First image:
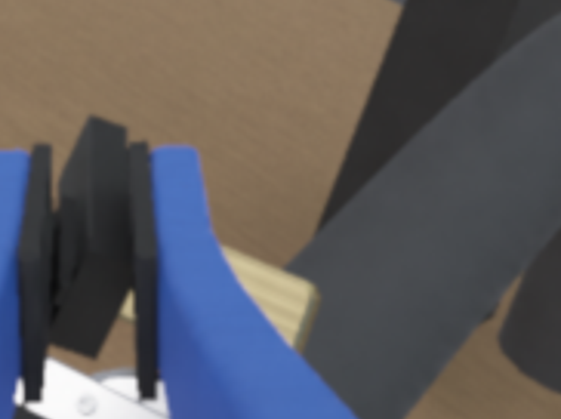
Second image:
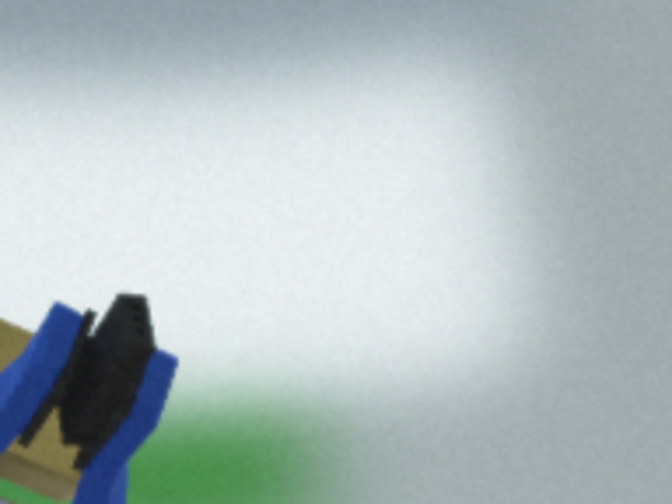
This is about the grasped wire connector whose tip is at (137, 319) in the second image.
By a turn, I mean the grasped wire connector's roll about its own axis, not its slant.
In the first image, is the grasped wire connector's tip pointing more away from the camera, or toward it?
away

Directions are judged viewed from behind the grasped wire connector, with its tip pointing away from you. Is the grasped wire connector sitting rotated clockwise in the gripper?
yes

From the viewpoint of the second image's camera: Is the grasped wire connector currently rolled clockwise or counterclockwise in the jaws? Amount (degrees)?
24° counterclockwise
